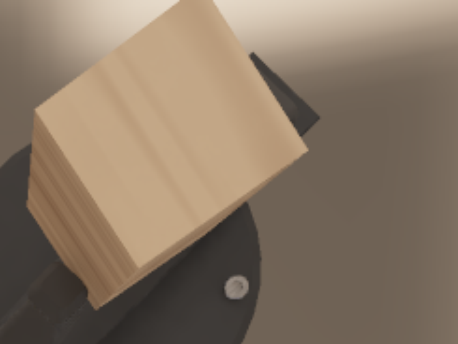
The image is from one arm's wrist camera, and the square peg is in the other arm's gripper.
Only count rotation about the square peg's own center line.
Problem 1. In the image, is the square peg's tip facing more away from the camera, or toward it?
toward

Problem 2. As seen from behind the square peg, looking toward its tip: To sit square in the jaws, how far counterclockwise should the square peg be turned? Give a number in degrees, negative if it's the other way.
-12
